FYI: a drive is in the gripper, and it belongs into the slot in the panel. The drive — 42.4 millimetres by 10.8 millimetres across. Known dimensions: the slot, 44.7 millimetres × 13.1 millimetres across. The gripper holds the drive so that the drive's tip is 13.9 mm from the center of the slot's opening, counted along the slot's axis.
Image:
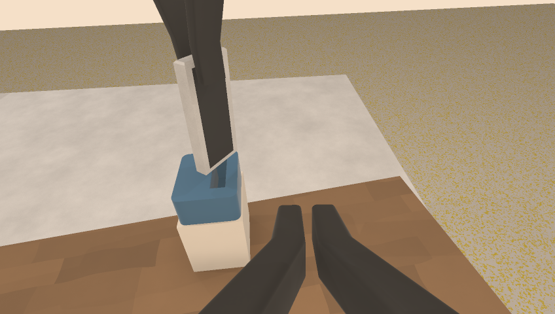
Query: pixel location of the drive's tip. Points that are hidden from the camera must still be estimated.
(218, 161)

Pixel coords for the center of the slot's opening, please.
(219, 170)

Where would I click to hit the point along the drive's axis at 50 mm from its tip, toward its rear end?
(210, 111)

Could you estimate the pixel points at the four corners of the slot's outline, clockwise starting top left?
(214, 156), (227, 155), (224, 186), (209, 188)

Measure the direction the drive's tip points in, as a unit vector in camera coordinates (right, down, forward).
[0.00, 0.80, 0.59]

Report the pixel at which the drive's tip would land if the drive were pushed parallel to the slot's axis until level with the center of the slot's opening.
(220, 173)

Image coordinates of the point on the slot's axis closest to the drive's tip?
(216, 159)

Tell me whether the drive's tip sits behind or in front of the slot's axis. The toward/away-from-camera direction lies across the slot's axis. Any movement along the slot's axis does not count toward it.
in front

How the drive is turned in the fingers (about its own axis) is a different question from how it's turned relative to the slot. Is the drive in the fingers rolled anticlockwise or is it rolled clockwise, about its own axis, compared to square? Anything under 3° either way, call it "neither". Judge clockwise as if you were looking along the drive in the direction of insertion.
anticlockwise

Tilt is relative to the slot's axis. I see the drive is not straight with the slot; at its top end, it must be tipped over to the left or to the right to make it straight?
It must be tipped to the left.

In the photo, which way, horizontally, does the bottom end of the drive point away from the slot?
Left

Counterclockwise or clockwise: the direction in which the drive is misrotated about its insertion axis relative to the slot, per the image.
clockwise

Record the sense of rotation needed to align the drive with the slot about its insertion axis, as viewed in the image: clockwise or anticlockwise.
anticlockwise

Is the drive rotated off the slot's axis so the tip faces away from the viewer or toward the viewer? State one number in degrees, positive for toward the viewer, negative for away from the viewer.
1

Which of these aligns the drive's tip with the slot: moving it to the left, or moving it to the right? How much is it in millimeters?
left, 1 mm
